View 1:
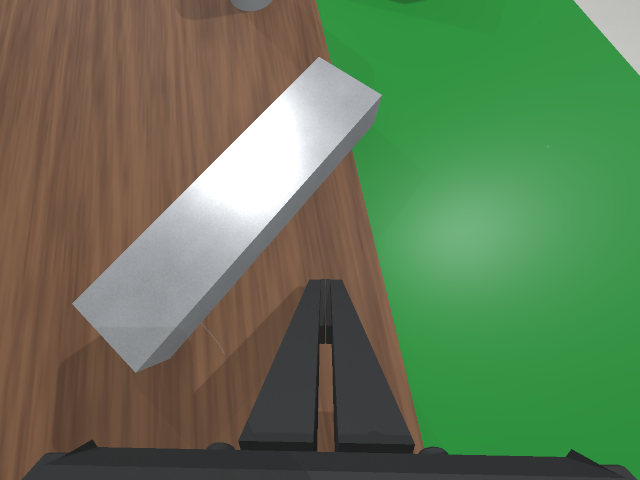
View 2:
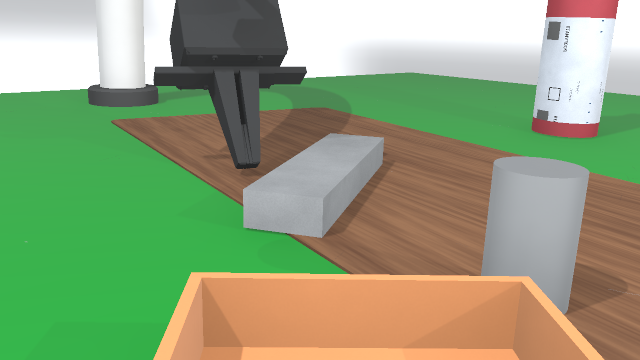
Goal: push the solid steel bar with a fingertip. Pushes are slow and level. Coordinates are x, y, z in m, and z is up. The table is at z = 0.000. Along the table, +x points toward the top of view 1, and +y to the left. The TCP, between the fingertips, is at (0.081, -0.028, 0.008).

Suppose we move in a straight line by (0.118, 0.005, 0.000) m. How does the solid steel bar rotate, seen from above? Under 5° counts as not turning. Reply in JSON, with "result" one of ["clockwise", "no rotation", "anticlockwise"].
{"result": "anticlockwise"}

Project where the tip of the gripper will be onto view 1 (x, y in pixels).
(316, 95)

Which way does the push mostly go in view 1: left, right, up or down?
up

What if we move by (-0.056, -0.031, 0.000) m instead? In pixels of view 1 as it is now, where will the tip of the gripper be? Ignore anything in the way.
(394, 414)

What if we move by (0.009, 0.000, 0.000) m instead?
(325, 268)
